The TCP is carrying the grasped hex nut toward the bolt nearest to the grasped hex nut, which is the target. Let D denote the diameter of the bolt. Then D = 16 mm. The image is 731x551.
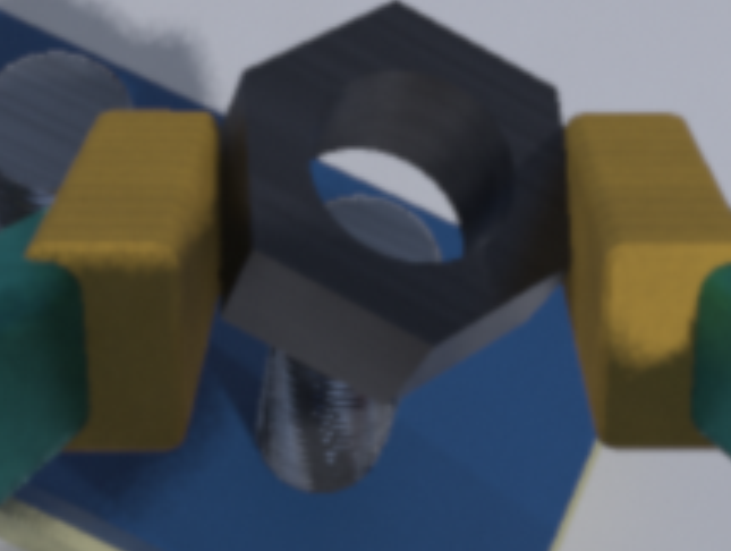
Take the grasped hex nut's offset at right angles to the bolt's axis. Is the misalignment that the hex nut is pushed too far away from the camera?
No

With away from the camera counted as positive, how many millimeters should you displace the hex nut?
8.0 mm

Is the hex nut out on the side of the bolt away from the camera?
No

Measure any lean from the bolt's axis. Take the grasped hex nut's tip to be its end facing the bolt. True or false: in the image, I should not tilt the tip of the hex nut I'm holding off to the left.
True
